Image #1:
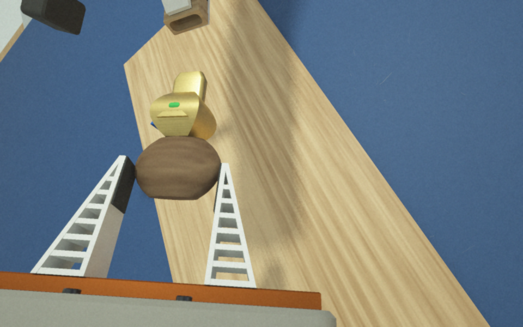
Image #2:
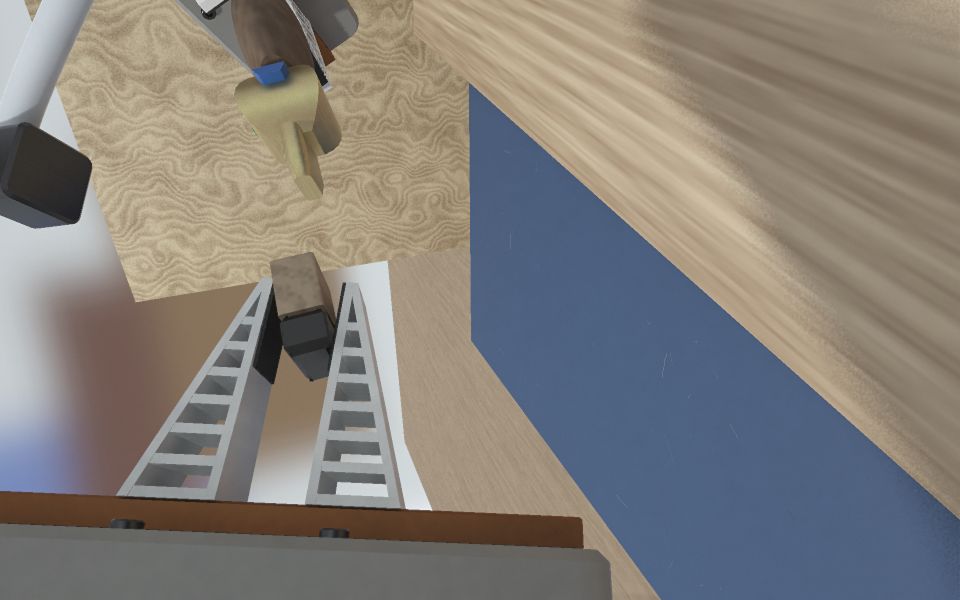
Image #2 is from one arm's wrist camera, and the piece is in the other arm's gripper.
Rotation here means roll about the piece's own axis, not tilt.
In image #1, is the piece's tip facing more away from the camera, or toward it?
Away
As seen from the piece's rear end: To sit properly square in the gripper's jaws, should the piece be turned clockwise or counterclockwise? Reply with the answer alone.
Clockwise
